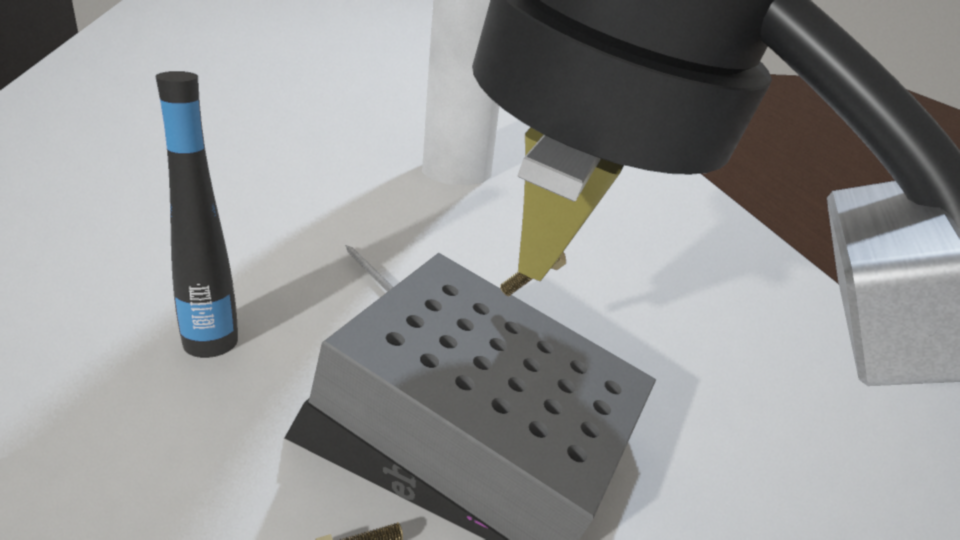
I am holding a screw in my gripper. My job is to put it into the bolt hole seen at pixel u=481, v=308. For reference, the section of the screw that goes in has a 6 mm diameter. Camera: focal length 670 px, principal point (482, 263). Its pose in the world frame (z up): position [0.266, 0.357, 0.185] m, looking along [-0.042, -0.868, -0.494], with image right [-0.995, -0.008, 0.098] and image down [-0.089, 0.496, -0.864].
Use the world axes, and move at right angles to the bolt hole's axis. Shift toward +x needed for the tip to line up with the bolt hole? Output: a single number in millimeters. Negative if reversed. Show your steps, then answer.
Move to the right ≈ -5.7 mm, along [-0.95, 0.21, -0.22]
Move away from the viewer ≈ -4.8 mm, along [-0.22, -0.97, 0.05]
x: -5.7 × -0.95 + -4.8 × -0.22 = 6.5 mm
Answer: 6.5

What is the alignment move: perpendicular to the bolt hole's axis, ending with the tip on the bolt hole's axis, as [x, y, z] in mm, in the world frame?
[6.5, 3.5, 1.0]

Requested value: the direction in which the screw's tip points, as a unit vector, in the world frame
[0.65, -0.08, -0.75]

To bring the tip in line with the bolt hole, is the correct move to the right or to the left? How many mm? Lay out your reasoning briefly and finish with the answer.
Tip at (504, 290), bolt hole at (481, 308)
Gap along the axis ≈ 8.7 mm
Pushed straight in, it lands at (497, 307)
Its miss has a component of 15.0 px to the right
Scale that way ≈ 2.62 px/mm
Offset = 15.0 / 2.62 = 5.7 mm
Answer: Left, 5.7 mm

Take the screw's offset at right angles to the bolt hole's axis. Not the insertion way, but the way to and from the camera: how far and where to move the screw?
4.8 mm closer to the camera

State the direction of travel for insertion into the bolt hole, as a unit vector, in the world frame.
[0.20, -0.10, -0.97]
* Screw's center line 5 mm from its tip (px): (514, 283)
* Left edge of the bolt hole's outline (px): (472, 305)
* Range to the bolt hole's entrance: 25.4 cm
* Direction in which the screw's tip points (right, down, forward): [-0.72, 0.55, 0.41]
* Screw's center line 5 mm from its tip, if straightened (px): (509, 280)
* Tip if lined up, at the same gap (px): (487, 291)
